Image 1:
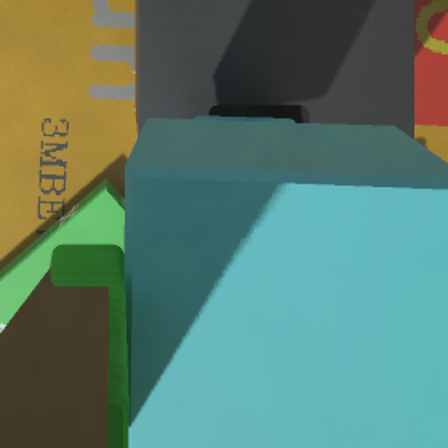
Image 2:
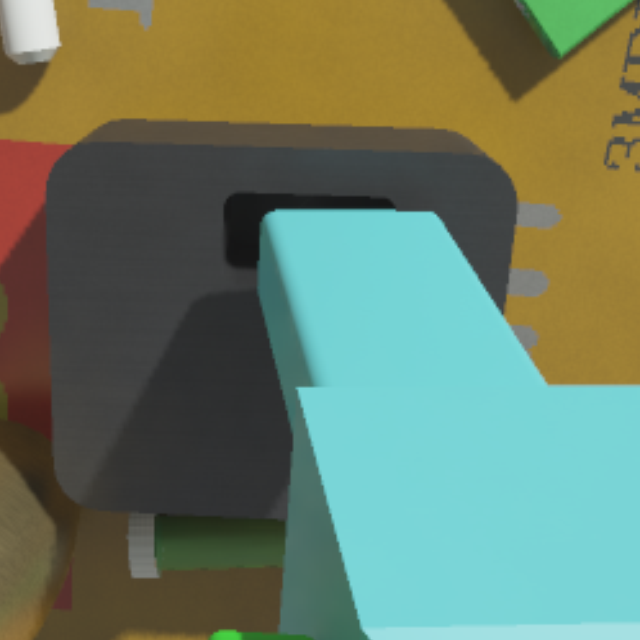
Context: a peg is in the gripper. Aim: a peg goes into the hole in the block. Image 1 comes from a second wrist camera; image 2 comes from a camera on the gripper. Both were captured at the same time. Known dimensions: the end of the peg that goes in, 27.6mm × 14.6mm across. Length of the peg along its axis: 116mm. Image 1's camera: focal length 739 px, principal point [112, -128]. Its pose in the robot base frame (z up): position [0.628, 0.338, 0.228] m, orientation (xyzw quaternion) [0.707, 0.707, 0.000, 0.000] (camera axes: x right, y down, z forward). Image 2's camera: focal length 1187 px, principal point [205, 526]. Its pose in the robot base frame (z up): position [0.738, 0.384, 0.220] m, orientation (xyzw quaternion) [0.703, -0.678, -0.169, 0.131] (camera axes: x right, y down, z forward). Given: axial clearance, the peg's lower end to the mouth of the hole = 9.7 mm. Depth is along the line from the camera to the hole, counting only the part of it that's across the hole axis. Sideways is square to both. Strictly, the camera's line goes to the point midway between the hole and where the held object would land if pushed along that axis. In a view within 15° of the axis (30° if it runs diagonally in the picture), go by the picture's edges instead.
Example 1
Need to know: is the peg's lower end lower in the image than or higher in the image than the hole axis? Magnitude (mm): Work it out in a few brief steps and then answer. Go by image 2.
Leading end at [346, 254], hole at [307, 241]
Gap along the axis ≈ 9.7 mm
Pushed straight in, it lands at [344, 242]
Its miss has a component of 0.3 px toward the bottom of the picture
Scale that way ≈ 6.23 px/mm
Offset = 0.3 / 6.23 = 0.0 mm
Answer: 0.0 mm

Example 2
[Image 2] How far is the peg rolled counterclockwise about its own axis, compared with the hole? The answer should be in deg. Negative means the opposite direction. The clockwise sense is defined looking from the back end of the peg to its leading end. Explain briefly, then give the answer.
Across its leading end, its midline runs from [265, 254] to [427, 254]
Matched to the hole, that would run from [265, 254] to [427, 254]
So it's rolled about 0°
Answer: 0

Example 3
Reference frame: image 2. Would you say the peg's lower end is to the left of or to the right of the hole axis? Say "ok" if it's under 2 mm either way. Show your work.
Leading end at [346, 254], hole at [307, 241]
Gap along the axis ≈ 9.7 mm
Pushed straight in, it lands at [344, 242]
Its miss has a component of 36.1 px right
Scale that way ≈ 6.16 px/mm
Offset = 36.1 / 6.16 = 5.9 mm
Answer: right

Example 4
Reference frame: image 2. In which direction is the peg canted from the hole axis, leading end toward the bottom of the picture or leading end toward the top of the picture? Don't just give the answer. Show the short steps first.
Leading end at [346, 254]
50 mm back along its center line: [412, 408]
If it were straight, that would be at [367, 343]
The difference has a component of 67.2 px toward the bottom of the picture
At about 8.16 px/mm, that's 67.2 / 8.16 = 8.2 mm
Its back end leans asin(8.2 / 50) = 9° that way, so its leading end points toward the top of the picture
Answer: up

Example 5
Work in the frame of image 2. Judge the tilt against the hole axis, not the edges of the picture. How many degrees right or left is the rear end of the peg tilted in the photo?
7° right.

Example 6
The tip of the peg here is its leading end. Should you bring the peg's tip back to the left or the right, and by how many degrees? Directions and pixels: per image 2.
The right, 7°
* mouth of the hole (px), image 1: [258, 132]
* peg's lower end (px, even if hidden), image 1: [244, 145]
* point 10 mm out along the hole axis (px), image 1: [266, 145]
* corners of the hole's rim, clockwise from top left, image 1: [208, 105], [309, 105], [309, 158], [208, 158]
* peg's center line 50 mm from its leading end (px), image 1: [257, 196]
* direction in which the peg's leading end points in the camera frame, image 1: [0.12, 0.16, 0.98]
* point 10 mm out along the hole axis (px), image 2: [309, 254]
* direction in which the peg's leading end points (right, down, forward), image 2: [-0.06, -0.56, 0.83]
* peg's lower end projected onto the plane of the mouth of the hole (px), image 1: [237, 132]
